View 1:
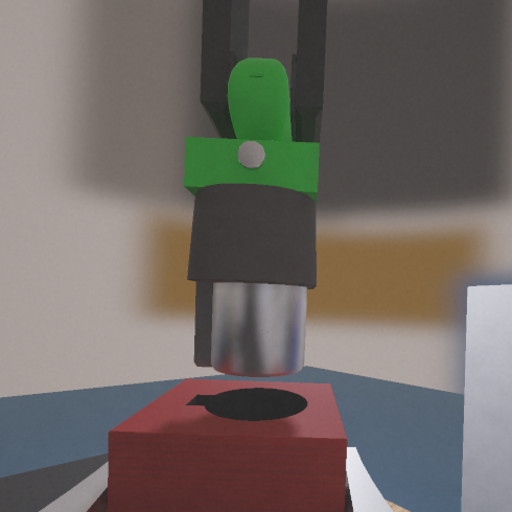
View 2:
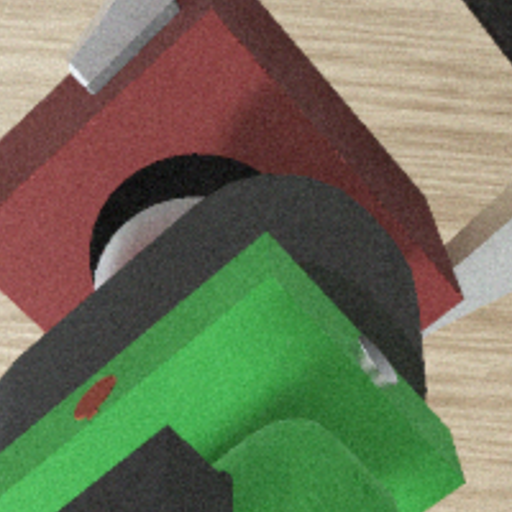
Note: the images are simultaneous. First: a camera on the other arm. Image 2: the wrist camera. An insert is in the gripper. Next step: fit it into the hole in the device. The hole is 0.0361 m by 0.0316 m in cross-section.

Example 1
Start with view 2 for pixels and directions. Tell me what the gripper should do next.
It's lined up and straight, so guide it straight in.

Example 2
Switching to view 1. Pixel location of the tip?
[258, 366]

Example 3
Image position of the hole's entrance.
[257, 401]

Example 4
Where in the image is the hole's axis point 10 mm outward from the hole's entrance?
[258, 369]

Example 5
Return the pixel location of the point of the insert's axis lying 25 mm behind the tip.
[261, 285]

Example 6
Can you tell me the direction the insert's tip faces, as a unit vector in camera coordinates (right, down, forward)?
[-0.04, 1.00, 0.04]

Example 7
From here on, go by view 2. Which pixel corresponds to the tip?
[197, 291]

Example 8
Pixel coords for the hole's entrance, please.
[198, 259]

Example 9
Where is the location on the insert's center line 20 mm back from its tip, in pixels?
[196, 356]

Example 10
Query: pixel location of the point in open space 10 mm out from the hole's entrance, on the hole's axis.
[198, 287]

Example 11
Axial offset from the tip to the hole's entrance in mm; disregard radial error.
11 mm

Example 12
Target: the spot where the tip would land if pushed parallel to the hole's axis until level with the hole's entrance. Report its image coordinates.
[197, 260]

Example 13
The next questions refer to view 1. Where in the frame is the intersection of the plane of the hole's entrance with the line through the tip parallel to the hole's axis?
[257, 401]
